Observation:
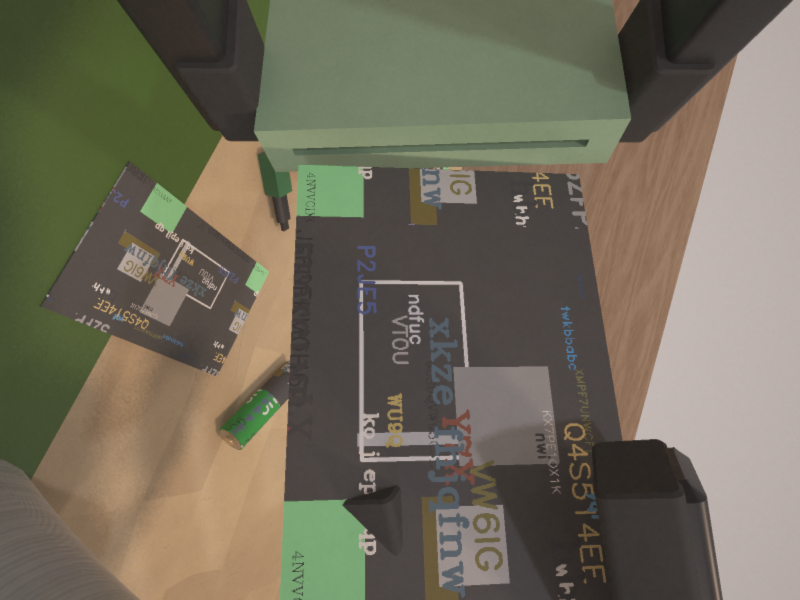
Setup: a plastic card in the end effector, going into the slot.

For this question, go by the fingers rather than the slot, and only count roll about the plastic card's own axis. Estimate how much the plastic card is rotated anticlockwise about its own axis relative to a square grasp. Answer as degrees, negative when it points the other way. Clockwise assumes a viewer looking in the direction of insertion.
-28
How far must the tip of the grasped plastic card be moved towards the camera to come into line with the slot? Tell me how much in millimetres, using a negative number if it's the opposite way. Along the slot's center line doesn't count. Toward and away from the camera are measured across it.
2.5
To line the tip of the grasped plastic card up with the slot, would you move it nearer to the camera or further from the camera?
Nearer
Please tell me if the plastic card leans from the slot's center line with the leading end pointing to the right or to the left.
Left
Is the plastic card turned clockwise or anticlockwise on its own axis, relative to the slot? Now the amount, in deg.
Clockwise, 10 deg
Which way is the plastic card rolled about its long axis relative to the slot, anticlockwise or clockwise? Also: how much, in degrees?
Clockwise, 10 deg
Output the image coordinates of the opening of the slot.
[437, 147]
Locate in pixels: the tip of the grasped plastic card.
[442, 170]
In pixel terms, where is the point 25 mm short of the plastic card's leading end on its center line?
[450, 293]
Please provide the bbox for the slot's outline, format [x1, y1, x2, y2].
[292, 139, 588, 155]
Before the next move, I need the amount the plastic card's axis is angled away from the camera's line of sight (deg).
57 deg
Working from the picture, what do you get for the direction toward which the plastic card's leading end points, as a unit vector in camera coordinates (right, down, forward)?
[-0.03, -0.95, 0.33]
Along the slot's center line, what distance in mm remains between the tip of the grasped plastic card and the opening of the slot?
3.3 mm
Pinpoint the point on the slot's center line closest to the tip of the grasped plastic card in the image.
[438, 162]
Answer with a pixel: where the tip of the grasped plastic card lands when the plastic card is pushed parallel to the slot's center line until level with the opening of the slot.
[442, 155]
